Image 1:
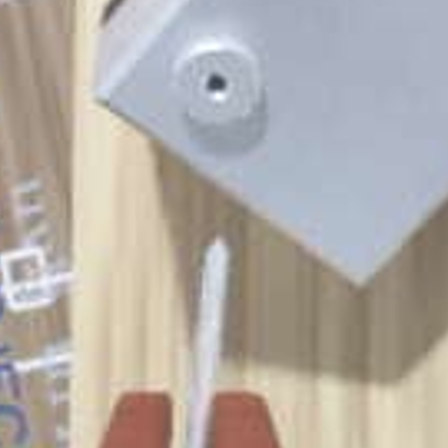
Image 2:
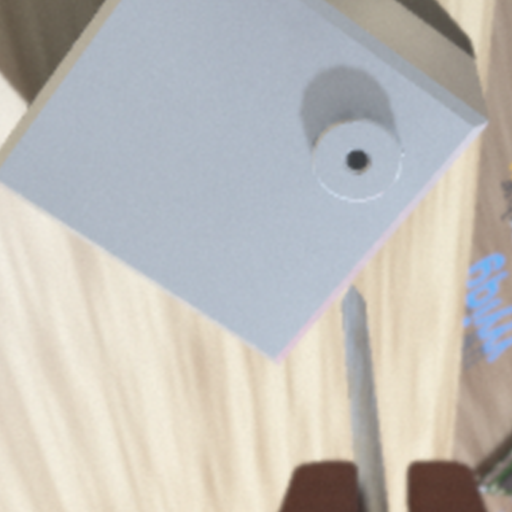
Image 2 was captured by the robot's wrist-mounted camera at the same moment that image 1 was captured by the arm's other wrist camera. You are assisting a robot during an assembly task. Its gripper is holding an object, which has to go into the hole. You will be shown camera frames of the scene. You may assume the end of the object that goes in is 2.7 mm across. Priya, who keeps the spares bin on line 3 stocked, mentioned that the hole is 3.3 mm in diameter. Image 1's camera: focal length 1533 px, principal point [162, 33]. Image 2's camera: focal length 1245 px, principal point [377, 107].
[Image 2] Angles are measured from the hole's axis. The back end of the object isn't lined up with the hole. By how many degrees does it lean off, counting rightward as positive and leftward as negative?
+4°
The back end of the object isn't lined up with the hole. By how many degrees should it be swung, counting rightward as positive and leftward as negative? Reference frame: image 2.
-4°
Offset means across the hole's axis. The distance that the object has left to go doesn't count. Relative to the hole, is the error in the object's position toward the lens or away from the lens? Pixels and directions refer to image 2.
Toward the lens
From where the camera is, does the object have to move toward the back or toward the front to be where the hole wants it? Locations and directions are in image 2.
back
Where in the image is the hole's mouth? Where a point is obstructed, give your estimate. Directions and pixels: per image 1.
[216, 86]
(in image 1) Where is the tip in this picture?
[219, 238]
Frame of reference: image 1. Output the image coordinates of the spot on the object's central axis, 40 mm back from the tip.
[197, 438]
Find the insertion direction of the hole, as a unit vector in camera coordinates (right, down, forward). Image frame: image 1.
[0.03, -0.37, 0.93]
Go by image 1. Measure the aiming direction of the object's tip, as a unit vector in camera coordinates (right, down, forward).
[0.09, -0.38, 0.92]
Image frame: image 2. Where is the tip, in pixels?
[351, 285]
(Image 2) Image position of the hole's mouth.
[357, 161]
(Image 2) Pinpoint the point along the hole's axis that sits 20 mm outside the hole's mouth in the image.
[355, 224]
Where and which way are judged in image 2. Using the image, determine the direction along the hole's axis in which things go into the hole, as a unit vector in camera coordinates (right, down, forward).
[0.00, -0.36, 0.93]
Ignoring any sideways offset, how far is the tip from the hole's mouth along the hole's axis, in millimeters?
40.6 mm
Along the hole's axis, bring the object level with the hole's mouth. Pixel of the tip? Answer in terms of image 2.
[356, 143]
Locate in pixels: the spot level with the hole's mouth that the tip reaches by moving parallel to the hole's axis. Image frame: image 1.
[217, 102]
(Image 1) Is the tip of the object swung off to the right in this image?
Yes.
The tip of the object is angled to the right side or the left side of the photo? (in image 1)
It is angled to the right side.
